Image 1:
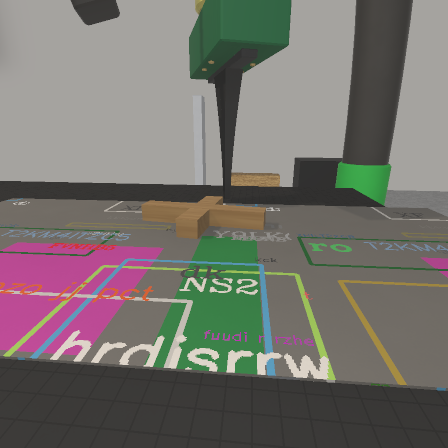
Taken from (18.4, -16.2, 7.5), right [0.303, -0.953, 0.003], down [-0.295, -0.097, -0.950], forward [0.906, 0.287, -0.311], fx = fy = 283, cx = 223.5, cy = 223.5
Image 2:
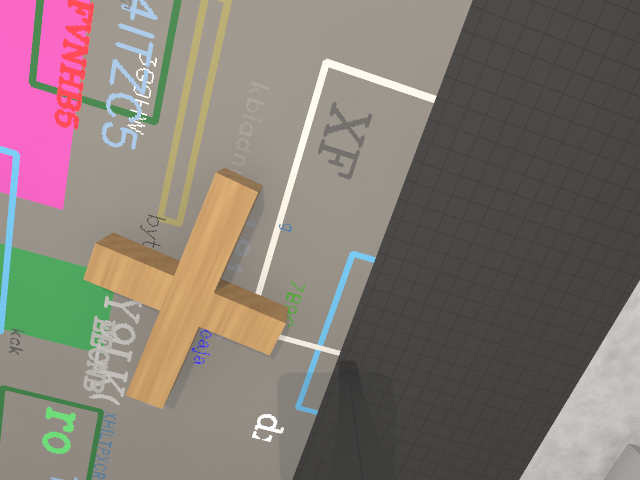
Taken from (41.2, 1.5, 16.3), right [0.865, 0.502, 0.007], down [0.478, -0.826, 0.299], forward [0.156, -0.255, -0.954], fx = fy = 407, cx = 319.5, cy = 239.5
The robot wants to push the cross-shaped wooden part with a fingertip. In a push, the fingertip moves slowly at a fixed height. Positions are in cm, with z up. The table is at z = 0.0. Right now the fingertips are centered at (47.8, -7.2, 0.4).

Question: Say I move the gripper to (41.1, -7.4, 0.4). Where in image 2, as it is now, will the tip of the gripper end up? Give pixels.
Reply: (210, 301)

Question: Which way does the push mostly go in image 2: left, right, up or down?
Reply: left

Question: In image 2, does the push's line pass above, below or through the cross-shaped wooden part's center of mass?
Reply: Through it

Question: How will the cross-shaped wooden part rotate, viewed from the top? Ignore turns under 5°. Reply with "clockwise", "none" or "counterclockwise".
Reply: none
